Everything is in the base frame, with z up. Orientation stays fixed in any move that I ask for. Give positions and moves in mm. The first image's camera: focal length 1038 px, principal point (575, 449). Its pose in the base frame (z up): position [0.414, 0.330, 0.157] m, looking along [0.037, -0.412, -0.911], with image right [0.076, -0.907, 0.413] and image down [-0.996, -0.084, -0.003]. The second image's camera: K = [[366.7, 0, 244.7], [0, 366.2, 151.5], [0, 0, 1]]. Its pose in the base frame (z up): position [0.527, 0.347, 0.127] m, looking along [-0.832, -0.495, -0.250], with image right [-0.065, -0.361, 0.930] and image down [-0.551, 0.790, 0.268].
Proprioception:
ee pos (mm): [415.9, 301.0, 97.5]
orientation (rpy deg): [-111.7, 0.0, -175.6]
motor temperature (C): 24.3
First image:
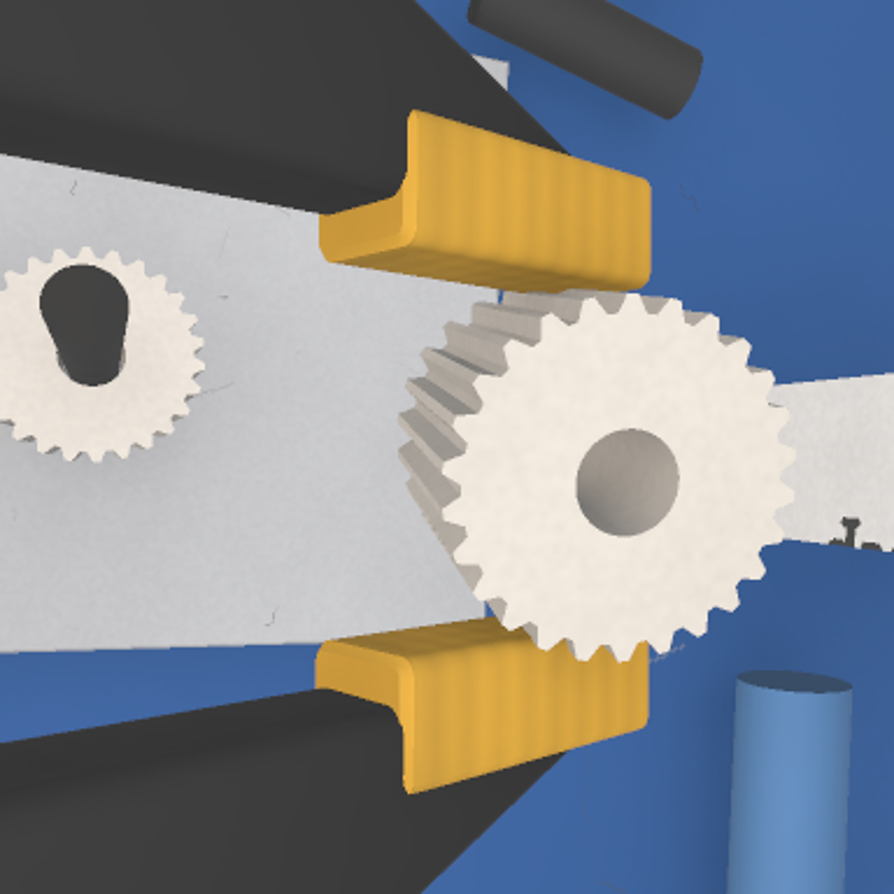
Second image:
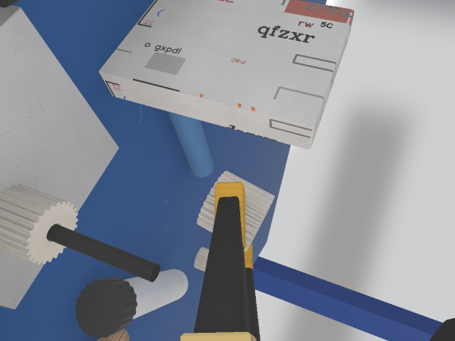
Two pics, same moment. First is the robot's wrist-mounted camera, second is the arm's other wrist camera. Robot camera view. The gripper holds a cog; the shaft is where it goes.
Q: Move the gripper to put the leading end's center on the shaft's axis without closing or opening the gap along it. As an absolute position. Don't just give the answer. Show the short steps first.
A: Now at [415.9, 301.0, 97.5]
Move by [5.3, 29.6, 0.0]
x: 415.9 + 5.3 = 421.2
y: 301.0 + 29.6 = 330.6
z: 97.5 + 0.0 = 97.5
So: [421.2, 330.6, 97.5]

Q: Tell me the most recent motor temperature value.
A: 24.3 C
